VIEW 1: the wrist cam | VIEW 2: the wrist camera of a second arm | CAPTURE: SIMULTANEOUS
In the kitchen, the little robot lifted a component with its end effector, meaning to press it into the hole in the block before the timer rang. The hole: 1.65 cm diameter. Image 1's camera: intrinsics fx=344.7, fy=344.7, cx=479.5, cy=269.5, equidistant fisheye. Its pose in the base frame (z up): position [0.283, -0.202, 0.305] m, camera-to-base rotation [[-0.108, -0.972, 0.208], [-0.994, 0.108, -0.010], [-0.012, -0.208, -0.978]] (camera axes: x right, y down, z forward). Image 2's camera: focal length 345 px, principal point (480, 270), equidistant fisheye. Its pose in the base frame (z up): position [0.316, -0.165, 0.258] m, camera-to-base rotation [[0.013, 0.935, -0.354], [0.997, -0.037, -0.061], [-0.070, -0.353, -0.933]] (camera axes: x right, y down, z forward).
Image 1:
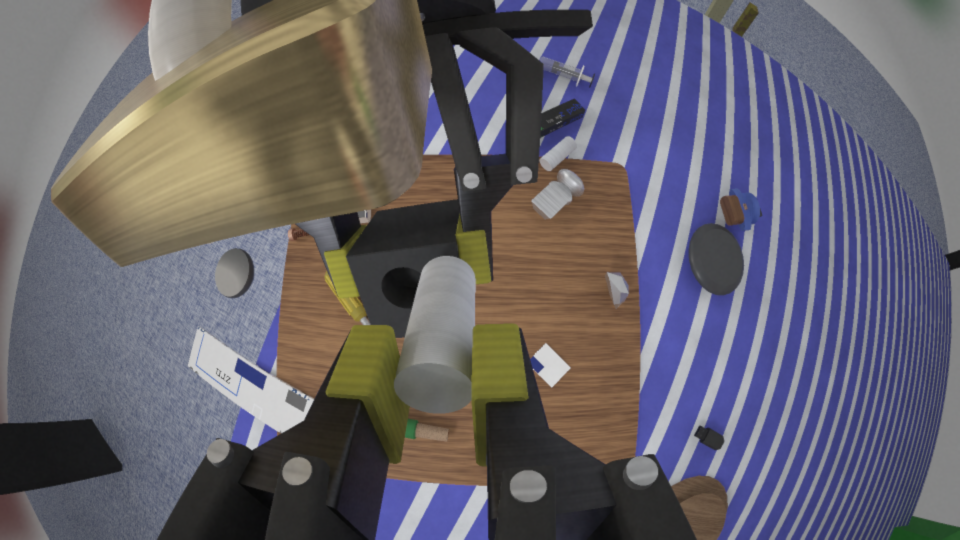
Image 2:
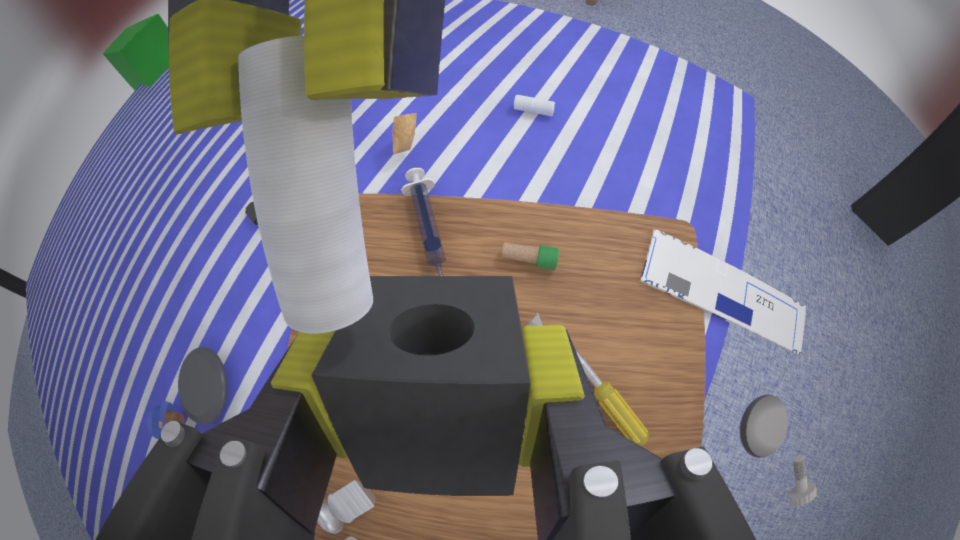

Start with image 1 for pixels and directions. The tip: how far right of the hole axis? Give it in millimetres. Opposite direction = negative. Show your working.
Tip at (447, 280), hole at (405, 288)
Gap along the axis ≈ 9.2 mm
Pushed straight in, it lands at (450, 264)
Its miss has a component of 37.9 px right
Scale that way ≈ 3.11 px/mm
Offset = 37.9 / 3.11 = 12.2 mm
Answer: +12.2
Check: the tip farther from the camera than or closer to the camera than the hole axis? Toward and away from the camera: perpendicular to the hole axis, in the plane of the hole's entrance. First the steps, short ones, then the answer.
Image 1: tip at (447, 280), hole at (405, 288)
Image 2: tip at (327, 305), hole at (431, 327)
Let g be the gap along the axis, d the offset away from image 1's camera, and s the offset to the right in image 1
s ≈ 12.2 mm
In image 1 it looks -6.1 mm out along the axis: 0.58 g + 0.81 d - 0.07 s = -6.1
In image 2 it looks 4.9 mm out along the axis: 0.81 g + 0.49 d + 0.32 s = 4.9
Solving: g = 9.1 mm, d = -13.0 mm
Answer: closer
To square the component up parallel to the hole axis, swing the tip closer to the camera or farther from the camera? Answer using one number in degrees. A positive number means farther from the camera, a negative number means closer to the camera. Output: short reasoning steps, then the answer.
If it were straight, the component would be seen about 33° from end-on
It's seen about 33° from end-on
Its tail end leans 33 - 33 = 0°
Answer: 0
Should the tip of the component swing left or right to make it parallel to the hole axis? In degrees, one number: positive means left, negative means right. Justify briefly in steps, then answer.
Tip at (447, 280)
30 mm back along its center line: (438, 353)
If it were straight, that would be at (438, 353)
The difference has a component of 0.0 px left
At about 4.55 px/mm, that's 0.0 / 4.55 = 0.0 mm
Its tail end leans asin(0.0 / 30) = 0° that way
Answer: 0
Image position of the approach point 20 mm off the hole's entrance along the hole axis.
(393, 328)
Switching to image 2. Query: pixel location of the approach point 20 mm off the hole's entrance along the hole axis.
(423, 227)
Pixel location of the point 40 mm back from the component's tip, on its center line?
(293, 52)
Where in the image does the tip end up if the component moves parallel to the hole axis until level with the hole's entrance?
(339, 347)
